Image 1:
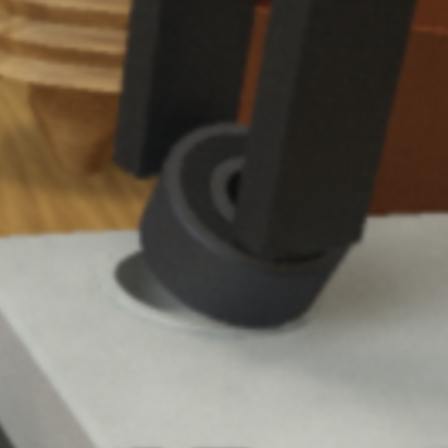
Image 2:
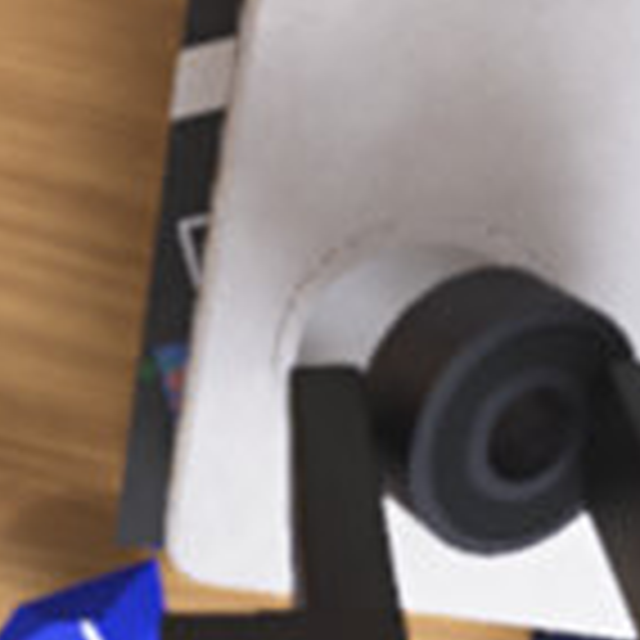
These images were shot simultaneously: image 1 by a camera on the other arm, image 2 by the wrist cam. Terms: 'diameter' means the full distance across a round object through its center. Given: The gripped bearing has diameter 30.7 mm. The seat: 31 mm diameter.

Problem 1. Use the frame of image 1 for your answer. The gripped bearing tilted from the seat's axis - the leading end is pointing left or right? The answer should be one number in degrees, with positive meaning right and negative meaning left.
-15
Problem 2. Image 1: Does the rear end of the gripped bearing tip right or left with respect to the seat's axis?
Right
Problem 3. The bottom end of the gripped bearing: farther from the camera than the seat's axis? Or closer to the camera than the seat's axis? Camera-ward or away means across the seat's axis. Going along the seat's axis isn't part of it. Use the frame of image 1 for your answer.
Closer
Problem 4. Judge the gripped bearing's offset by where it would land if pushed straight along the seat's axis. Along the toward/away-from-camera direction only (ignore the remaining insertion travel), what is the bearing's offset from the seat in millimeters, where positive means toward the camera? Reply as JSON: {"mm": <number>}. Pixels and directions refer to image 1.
{"mm": 3.6}
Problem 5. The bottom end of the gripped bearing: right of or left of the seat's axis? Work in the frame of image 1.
Right
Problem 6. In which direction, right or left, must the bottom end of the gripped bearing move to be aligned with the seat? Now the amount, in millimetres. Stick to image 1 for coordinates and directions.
2.6 mm left
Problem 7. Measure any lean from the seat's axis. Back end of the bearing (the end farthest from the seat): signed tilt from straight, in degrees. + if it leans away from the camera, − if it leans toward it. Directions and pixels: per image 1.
-22°
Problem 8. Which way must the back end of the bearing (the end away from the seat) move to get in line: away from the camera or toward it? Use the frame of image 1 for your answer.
Away from the camera
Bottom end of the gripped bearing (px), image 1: (230, 252)
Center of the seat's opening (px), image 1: (209, 282)
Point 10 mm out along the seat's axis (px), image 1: (219, 222)
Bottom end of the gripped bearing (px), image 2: (469, 392)
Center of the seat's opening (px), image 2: (424, 367)
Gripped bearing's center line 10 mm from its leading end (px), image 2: (519, 427)
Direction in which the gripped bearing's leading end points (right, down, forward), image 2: [-0.45, -0.45, 0.78]
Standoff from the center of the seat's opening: 6.9 mm
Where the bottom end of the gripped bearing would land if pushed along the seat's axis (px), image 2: (461, 368)
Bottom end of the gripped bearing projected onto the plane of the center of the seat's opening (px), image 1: (223, 293)
